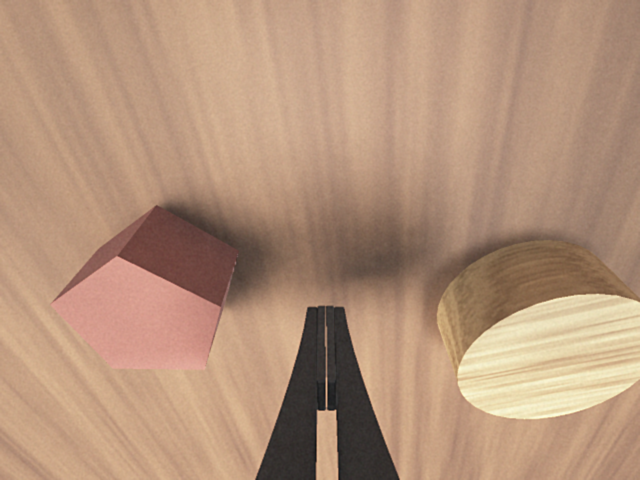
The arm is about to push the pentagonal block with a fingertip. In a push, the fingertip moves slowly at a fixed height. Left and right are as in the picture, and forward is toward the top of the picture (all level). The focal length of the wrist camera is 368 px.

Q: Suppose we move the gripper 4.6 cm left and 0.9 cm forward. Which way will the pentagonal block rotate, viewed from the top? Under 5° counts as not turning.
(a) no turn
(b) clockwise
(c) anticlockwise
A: c

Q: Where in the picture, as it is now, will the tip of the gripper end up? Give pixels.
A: (162, 296)

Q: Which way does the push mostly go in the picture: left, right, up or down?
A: left
